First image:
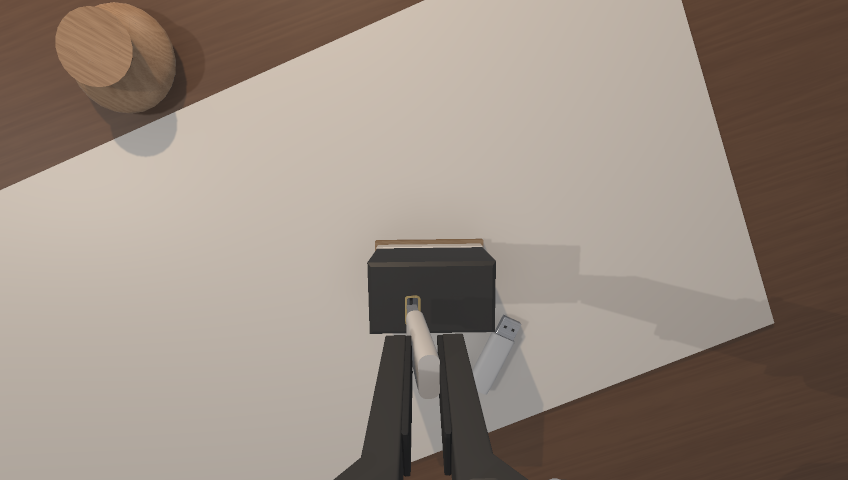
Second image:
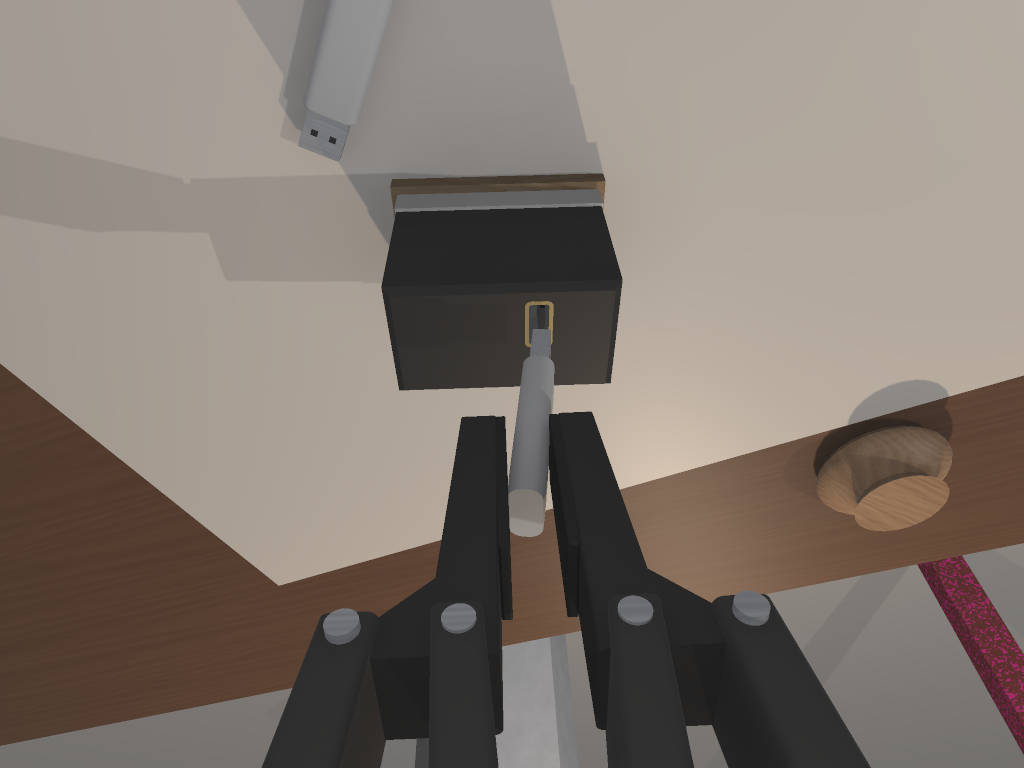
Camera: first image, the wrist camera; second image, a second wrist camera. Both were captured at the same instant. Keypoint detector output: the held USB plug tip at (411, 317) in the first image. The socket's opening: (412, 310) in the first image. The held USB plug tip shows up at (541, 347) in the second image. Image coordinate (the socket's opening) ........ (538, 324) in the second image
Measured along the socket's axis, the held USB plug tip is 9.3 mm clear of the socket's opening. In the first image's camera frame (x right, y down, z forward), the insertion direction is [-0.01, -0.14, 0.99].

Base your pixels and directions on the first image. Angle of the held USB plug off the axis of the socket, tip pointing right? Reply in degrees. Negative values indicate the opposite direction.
-7

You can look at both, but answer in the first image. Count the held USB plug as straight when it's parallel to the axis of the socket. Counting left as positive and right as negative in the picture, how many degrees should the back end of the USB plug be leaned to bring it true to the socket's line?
7°

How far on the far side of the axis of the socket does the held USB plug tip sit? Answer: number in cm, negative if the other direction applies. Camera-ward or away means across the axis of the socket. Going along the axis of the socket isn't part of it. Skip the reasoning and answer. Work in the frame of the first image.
0.0
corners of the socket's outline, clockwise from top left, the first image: (407, 298), (418, 297), (418, 323), (407, 323)
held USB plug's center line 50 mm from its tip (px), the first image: (428, 374)
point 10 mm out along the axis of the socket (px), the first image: (412, 318)
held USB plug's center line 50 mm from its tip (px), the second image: (526, 507)
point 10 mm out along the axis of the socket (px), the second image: (541, 349)
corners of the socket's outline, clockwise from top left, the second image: (529, 305), (549, 304), (548, 343), (528, 344)
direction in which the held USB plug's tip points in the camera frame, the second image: [0.09, -0.66, 0.74]
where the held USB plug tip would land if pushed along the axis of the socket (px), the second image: (539, 325)
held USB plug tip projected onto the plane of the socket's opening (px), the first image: (412, 310)
